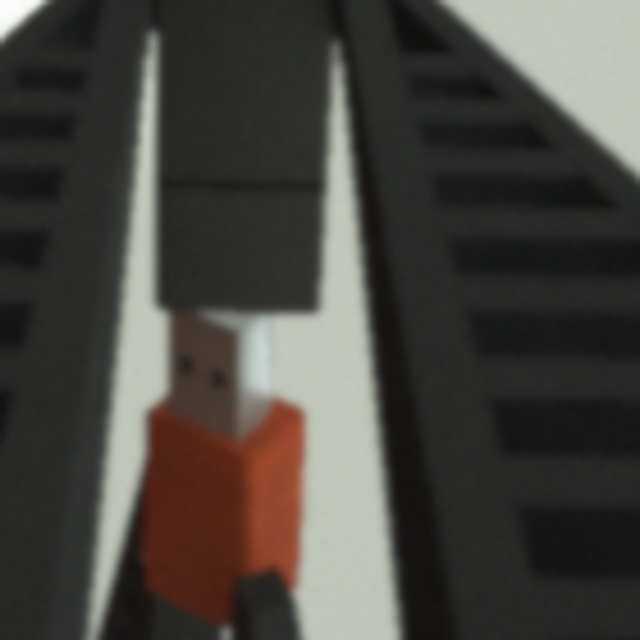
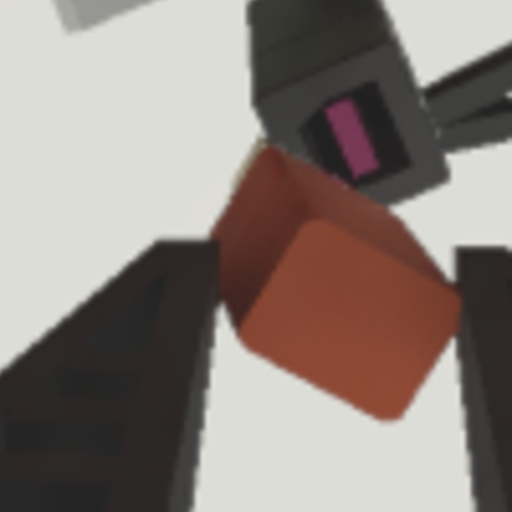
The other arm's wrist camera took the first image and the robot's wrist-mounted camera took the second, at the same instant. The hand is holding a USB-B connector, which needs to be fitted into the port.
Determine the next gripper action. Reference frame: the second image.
Tilt the USB-B connector's back end 7° left, pivoting on its tip. Roll it 35° clockwise, as seen from its back end. Move the USB-B connector 6.7 mm right and 0.9 mm closer to the camera. Then push it straight in.
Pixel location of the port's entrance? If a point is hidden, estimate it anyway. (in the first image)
[238, 266]
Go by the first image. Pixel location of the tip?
[227, 300]
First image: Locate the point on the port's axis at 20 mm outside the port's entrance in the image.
[234, 439]
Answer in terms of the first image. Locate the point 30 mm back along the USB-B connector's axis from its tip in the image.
[223, 563]
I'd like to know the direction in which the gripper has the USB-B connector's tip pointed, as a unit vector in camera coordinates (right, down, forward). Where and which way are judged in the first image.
[0.02, -0.92, -0.40]
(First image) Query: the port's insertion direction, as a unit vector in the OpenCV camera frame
[0.02, -0.86, -0.51]
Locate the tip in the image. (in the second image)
[278, 196]
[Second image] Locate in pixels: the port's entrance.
[352, 140]
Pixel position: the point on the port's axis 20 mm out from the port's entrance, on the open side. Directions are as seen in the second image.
[369, 214]
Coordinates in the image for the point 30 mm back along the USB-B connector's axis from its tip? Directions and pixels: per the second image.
[346, 311]
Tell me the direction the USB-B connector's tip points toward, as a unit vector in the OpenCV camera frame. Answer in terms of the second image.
[-0.14, -0.27, 0.95]
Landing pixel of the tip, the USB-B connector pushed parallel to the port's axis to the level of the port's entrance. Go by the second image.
[275, 163]
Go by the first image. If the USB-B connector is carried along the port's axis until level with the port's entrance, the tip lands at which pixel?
[228, 217]
